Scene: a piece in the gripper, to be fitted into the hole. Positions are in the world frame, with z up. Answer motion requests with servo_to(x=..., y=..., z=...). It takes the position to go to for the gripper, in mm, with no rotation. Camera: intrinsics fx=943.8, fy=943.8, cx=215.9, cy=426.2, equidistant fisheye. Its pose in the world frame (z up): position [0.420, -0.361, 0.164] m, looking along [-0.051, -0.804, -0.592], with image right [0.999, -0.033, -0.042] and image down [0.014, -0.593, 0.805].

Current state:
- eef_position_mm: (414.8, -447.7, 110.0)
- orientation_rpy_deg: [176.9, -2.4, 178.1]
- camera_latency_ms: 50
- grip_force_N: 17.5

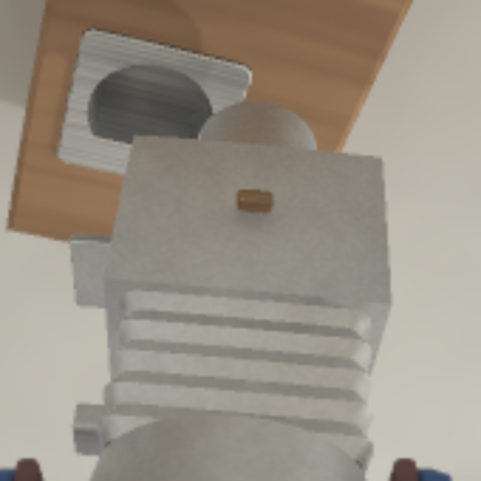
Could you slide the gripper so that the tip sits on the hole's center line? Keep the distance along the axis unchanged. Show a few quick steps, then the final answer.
Now at (414.8, -447.7, 110.0)
Move by (-17.2, -2.3, 0.0)
x: 414.8 - 17.2 = 397.6
y: -447.7 - 2.3 = -450.0
z: 110.0 + 0.0 = 110.0
Answer: servo_to(x=397.6, y=-450.0, z=110.0)
